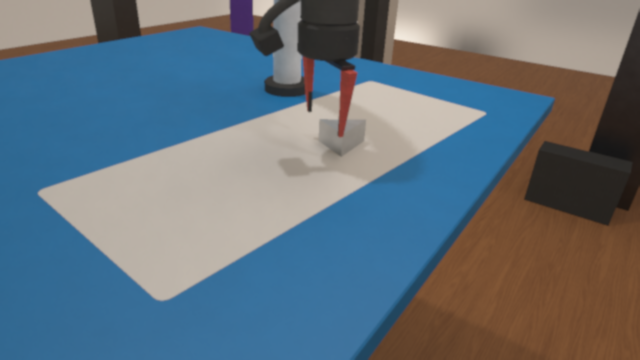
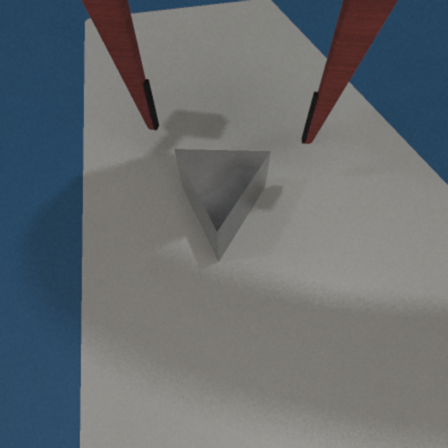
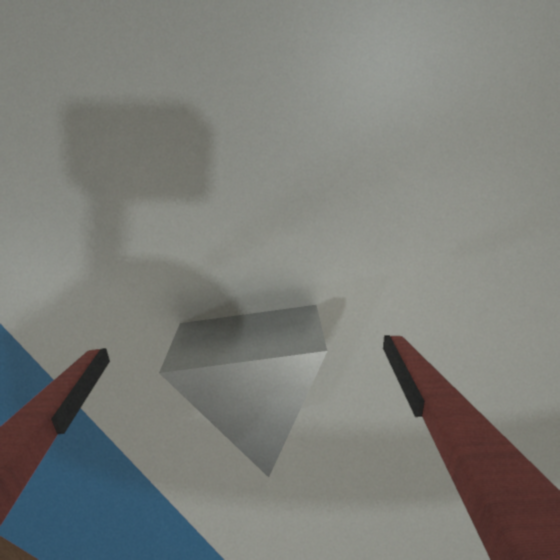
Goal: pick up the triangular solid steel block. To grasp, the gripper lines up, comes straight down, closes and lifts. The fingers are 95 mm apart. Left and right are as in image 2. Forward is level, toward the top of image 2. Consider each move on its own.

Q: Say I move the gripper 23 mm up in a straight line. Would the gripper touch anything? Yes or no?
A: No

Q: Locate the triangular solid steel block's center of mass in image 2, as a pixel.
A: (221, 192)

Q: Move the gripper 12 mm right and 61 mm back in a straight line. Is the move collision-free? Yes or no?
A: Yes
